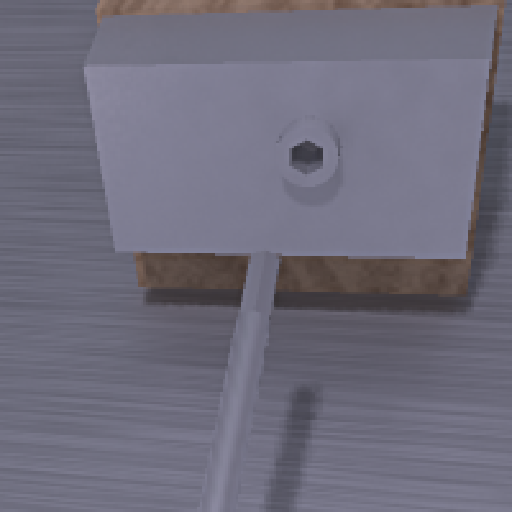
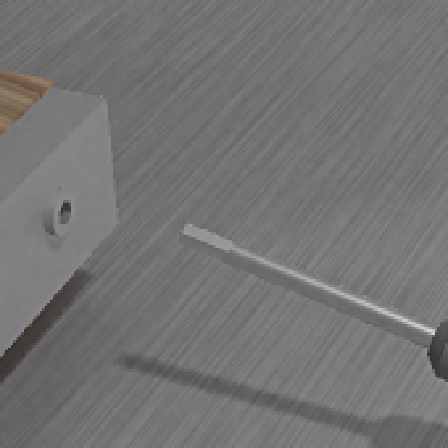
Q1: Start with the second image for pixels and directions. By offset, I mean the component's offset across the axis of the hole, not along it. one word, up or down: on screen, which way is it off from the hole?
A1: up

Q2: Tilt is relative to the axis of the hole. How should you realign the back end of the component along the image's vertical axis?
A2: Tilt it up

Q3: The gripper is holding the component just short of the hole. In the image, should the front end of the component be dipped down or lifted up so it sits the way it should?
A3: down

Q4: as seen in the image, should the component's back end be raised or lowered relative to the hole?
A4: it should be raised.

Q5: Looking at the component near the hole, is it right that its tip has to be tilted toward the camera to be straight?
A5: No

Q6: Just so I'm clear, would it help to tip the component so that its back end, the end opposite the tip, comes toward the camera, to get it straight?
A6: Yes

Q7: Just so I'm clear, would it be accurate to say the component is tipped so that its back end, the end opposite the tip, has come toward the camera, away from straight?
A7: No

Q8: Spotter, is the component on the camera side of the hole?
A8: Yes

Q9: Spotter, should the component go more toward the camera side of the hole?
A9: No

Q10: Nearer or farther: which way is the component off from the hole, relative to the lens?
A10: Nearer
